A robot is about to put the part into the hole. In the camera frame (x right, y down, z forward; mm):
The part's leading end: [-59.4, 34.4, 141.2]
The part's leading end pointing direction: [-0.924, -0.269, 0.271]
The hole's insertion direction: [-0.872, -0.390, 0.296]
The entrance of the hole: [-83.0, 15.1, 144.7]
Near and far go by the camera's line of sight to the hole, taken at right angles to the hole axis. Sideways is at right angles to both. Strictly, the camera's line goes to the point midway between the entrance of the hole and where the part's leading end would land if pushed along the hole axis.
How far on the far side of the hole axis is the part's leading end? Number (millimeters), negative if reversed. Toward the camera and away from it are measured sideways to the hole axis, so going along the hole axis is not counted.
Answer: 8.0
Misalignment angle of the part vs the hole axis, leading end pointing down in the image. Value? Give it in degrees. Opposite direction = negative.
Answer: 7
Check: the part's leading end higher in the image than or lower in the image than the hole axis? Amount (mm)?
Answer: 5.2 mm lower
